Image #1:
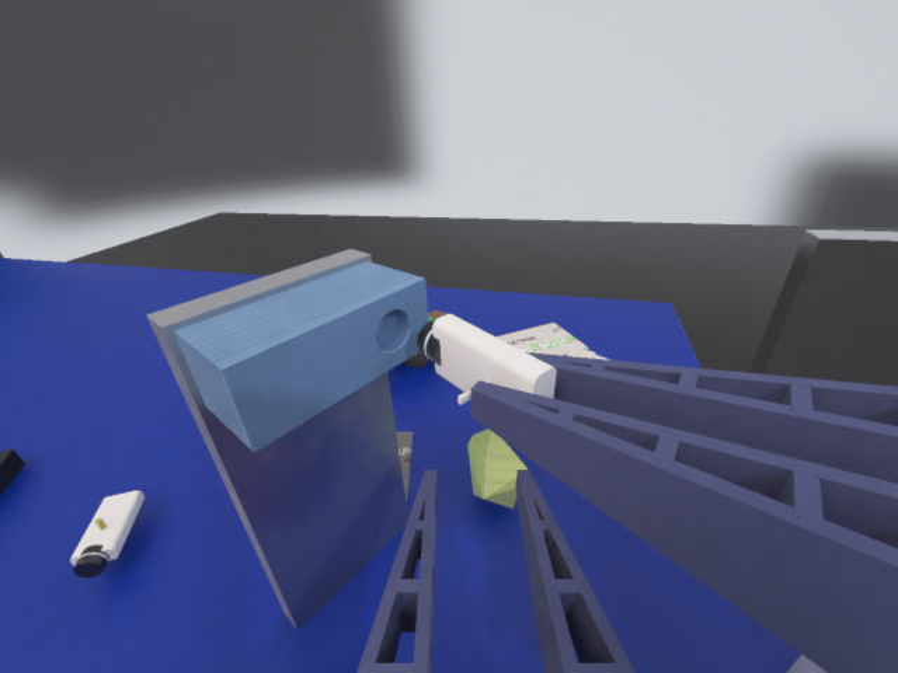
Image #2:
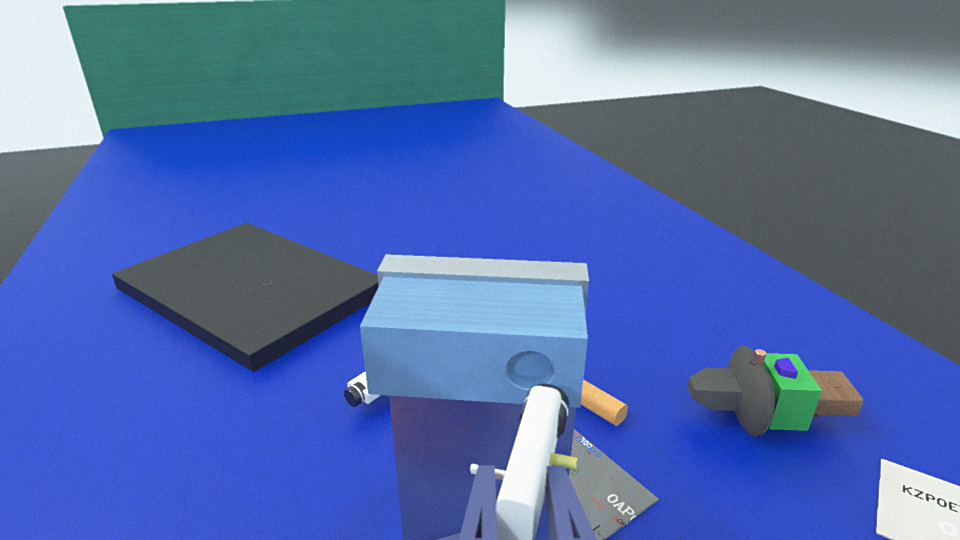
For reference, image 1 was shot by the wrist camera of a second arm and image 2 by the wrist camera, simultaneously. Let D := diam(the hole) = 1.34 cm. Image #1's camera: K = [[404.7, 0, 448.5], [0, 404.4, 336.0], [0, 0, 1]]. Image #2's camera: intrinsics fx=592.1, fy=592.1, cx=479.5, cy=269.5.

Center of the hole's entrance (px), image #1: [394, 331]
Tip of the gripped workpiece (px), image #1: [432, 337]
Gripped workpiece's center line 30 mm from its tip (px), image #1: [505, 381]
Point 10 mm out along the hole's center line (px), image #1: [417, 341]
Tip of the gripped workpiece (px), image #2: [548, 400]
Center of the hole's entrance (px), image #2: [529, 371]
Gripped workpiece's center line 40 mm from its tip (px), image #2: [515, 524]
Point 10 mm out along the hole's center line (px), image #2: [529, 394]
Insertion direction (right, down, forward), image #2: [0.09, -0.48, 0.87]
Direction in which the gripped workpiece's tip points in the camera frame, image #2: [0.27, -0.47, 0.84]
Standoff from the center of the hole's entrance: 11.1 mm
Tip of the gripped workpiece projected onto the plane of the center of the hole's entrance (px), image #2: [547, 373]
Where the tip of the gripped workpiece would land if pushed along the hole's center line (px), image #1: [406, 326]

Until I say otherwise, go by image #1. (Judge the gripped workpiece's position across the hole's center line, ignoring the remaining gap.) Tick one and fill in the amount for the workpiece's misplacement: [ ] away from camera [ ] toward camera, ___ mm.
Away from camera, 4.4 mm

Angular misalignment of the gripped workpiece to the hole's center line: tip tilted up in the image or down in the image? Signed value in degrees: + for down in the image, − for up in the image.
-7

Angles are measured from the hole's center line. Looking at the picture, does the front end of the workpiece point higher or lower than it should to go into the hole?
higher

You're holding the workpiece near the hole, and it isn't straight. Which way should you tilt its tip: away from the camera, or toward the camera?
toward

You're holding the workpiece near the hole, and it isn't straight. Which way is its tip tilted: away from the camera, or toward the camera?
away

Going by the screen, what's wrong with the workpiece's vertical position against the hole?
It's high
